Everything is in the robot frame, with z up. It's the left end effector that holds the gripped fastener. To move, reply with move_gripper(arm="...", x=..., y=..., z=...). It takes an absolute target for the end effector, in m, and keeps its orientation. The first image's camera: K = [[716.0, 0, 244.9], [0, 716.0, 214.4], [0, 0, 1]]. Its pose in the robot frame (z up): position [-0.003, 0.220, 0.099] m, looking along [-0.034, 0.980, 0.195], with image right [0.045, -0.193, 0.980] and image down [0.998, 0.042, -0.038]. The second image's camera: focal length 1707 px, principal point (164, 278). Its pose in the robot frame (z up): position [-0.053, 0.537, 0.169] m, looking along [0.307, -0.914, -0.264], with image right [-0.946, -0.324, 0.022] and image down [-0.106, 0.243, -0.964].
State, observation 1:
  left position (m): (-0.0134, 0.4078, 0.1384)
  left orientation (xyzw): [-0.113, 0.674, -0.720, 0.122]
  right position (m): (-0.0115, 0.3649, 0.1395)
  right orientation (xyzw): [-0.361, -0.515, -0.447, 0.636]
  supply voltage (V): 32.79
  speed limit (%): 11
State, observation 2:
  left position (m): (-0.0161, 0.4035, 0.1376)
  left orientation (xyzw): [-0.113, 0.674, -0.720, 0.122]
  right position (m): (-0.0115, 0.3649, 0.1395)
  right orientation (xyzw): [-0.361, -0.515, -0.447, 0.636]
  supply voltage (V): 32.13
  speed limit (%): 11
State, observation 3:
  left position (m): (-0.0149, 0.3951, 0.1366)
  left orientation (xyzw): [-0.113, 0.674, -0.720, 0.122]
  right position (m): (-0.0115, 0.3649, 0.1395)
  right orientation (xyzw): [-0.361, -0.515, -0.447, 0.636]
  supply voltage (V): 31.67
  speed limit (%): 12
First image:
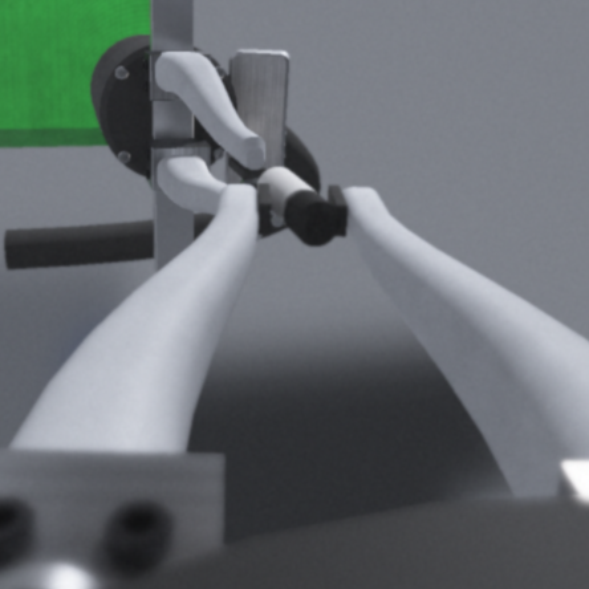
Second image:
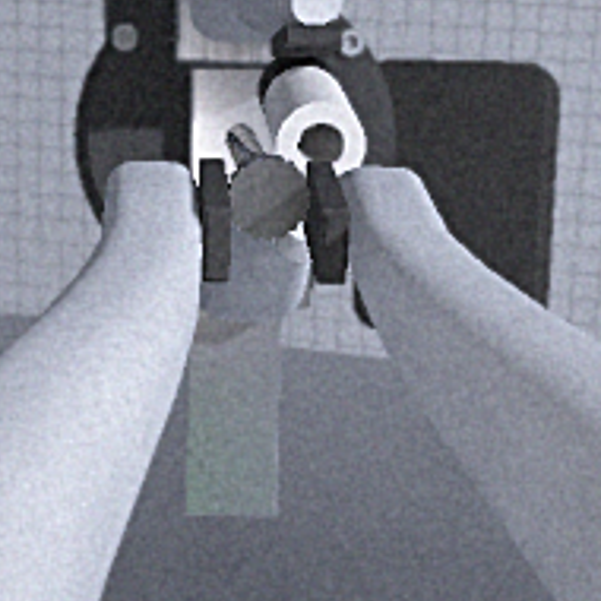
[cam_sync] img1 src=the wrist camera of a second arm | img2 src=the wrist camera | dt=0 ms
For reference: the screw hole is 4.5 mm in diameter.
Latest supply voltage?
31.67 V
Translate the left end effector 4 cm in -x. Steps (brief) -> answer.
Now at (-0.0149, 0.3951, 0.1366)
Move by (-0.0400, 0.0000, 0.0000)
x: -0.0149 - 0.0400 = -0.0549
y: 0.3951 + 0.0000 = 0.3951
z: 0.1366 + 0.0000 = 0.1366
=> move_gripper(arm="left", x=-0.0549, y=0.3951, z=0.1366)
